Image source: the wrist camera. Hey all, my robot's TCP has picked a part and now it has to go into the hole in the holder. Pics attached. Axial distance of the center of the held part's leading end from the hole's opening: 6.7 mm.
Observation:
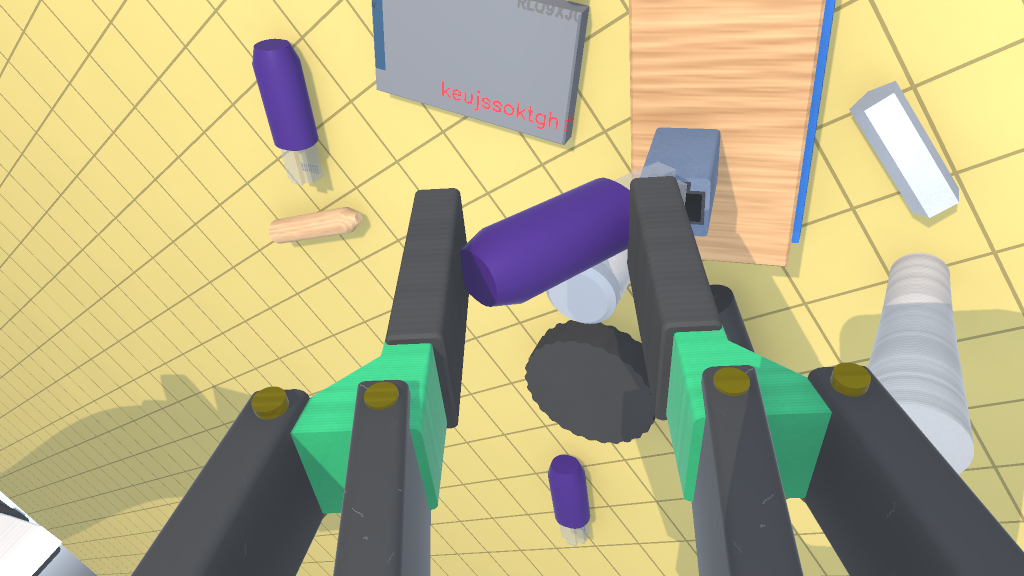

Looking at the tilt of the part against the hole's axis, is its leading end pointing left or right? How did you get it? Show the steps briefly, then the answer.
Leading end at (665, 188)
50 mm back along its center line: (481, 275)
If it were straight, that would be at (622, 339)
The difference has a component of 157.5 px left
At about 5.71 px/mm, that's 157.5 / 5.71 = 27.6 mm
Its rear end leans asin(27.6 / 50) = 34° that way, so its leading end points right
Answer: right
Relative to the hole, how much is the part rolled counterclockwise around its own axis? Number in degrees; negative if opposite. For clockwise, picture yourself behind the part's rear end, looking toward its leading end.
-3
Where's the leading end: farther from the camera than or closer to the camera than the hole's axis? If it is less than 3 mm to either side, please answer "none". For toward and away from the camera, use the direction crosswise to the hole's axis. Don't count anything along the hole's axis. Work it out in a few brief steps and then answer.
Leading end at (665, 188), hole at (673, 206)
Gap along the axis ≈ 6.7 mm
Pushed straight in, it lands at (669, 173)
Its miss has a component of 31.6 px closer to the camera
Scale that way ≈ 3.85 px/mm
Offset = 31.6 / 3.85 = 8.2 mm
Answer: closer
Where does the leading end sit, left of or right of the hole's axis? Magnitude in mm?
left, 2.8 mm
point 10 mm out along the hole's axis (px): (667, 230)
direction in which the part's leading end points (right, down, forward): [0.78, -0.39, 0.50]
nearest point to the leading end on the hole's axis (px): (669, 222)
